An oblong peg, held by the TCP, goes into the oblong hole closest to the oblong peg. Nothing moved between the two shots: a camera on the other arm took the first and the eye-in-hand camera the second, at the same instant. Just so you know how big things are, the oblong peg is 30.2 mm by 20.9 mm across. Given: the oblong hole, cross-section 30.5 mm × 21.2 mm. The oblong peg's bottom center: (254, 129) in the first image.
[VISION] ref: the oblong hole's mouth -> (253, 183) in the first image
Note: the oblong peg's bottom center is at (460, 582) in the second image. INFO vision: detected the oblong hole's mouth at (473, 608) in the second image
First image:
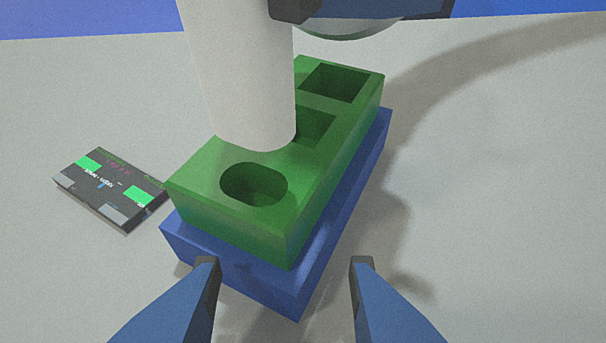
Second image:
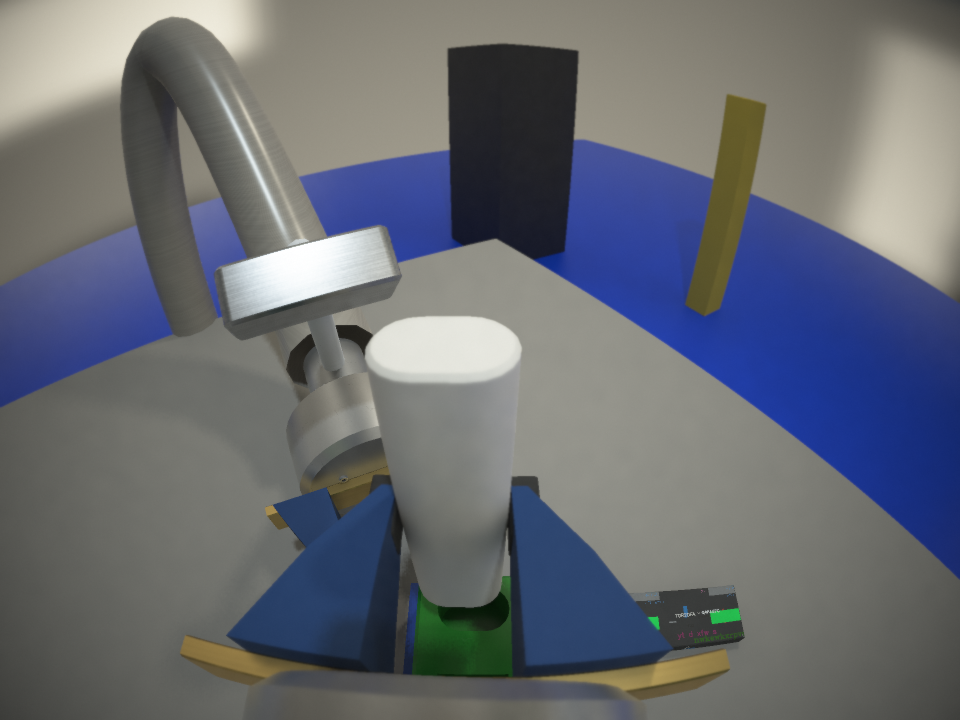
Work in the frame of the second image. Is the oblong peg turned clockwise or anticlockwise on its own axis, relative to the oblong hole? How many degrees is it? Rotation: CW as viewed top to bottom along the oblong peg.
0 deg
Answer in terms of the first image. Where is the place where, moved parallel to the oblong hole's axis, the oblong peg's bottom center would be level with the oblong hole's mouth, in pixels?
(263, 185)
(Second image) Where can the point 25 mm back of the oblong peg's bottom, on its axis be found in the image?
(457, 552)
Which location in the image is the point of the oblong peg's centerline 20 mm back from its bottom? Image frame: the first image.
(246, 78)
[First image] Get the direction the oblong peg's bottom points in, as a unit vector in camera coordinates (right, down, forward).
[0.01, 0.67, 0.74]
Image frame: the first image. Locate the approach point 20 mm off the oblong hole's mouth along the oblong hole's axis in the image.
(246, 148)
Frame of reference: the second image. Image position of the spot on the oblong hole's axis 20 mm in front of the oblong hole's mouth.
(472, 591)
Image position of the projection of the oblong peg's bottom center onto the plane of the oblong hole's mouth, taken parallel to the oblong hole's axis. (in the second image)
(463, 610)
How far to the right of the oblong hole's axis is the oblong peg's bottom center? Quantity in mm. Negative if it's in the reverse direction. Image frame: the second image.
-4.5
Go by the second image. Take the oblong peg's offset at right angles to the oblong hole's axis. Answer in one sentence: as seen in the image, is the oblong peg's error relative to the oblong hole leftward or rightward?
Its error is leftward.
